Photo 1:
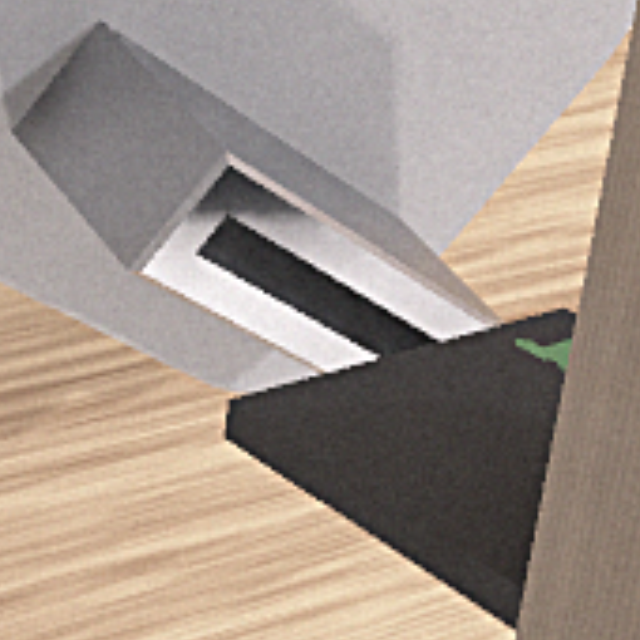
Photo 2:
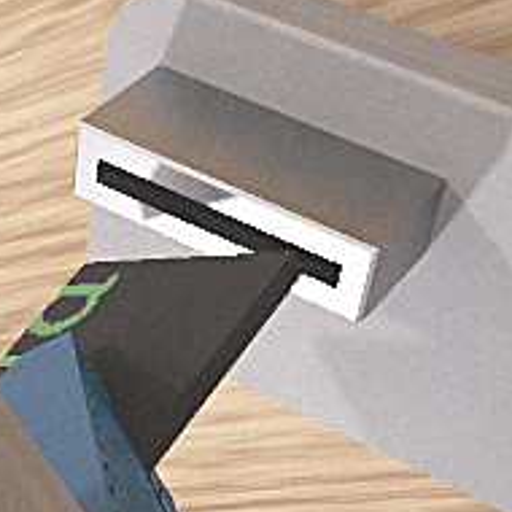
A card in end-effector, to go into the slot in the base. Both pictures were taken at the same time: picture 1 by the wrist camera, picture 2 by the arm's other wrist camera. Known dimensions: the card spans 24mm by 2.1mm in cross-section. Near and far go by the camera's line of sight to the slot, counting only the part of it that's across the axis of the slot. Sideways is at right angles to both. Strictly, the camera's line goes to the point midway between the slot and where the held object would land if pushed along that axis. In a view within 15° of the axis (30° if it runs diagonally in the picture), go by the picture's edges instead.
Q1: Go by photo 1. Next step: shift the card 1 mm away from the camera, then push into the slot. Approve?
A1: No. Tilt the card's rear end 13 degrees left and 3 degrees away from the camera, pivoting on its leading end. Turn it 32 degrees clockwise, as seen from its rear end. Then make that move, and push it straight in.
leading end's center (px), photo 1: (401, 367)
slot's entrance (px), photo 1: (346, 312)
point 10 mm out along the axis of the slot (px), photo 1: (450, 423)
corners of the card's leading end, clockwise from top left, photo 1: (225, 397), (561, 305), (555, 340), (221, 436)
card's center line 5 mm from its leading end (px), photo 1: (469, 405)
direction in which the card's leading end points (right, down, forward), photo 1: [-0.62, -0.40, 0.68]
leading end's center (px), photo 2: (189, 265)
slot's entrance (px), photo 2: (214, 222)
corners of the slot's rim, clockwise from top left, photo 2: (98, 157), (343, 264), (337, 290), (95, 182)
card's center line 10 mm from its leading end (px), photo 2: (123, 344)
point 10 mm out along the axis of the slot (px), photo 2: (152, 275)
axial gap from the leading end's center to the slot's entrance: 6 mm
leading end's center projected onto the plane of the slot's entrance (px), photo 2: (226, 231)
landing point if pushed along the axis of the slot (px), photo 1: (337, 298)

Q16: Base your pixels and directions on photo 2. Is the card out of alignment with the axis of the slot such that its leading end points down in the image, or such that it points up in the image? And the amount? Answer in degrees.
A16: up, 7 degrees

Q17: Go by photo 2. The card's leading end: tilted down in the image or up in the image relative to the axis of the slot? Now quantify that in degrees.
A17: up, 7 degrees
